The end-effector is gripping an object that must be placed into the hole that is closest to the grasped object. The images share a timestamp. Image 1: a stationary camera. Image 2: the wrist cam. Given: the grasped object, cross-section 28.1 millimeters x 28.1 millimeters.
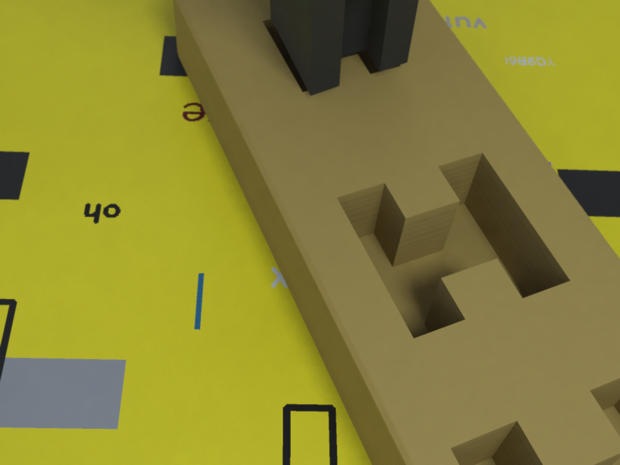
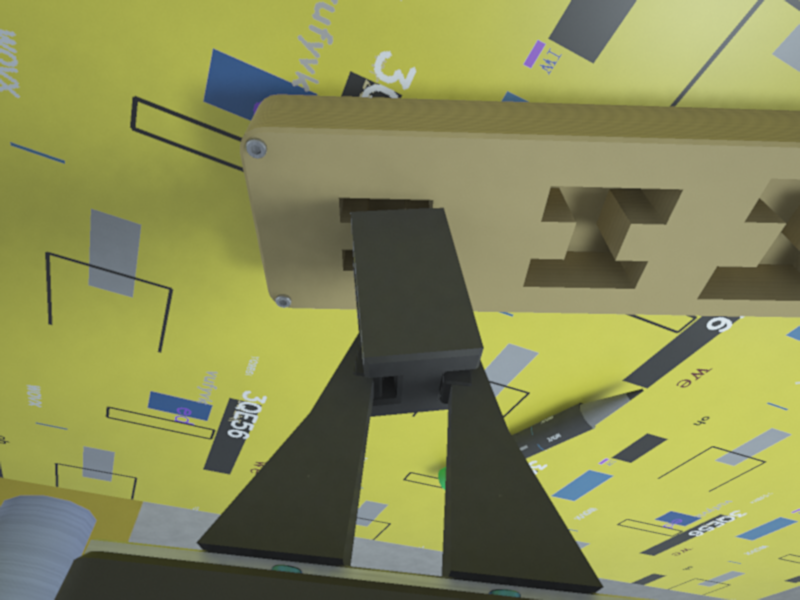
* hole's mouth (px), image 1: (330, 43)
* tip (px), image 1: (337, 42)
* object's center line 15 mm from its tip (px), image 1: (340, 4)
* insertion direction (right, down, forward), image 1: [-0.06, 0.57, 0.82]
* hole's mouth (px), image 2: (385, 237)
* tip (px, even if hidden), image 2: (395, 242)
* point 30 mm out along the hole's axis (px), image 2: (384, 300)
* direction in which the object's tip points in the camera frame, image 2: [-0.12, -0.75, 0.65]
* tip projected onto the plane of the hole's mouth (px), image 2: (395, 236)
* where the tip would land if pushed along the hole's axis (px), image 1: (336, 50)

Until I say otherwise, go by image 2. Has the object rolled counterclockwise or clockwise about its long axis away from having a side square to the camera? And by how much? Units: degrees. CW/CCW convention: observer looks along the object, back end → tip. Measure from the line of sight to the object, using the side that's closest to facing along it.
clockwise, 9°

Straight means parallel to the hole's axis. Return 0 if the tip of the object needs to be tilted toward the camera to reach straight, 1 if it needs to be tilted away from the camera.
1

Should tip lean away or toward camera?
away

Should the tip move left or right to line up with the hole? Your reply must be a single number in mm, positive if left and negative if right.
3.3

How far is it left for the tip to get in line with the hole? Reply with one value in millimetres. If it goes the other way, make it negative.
3.3

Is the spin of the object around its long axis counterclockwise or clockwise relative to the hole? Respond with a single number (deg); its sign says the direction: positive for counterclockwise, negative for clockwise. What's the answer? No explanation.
0

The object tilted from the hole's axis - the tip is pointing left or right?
left

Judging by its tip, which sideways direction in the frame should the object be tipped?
Right

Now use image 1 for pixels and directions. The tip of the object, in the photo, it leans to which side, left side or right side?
right

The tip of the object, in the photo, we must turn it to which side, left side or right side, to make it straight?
left
